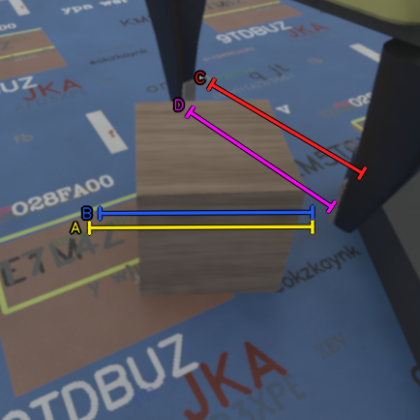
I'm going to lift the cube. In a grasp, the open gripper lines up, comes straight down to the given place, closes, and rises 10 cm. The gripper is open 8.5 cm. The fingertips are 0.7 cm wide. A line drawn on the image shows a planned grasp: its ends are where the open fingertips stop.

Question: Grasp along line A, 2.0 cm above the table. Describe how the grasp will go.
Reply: It's held firmly, and lifts cleanly.
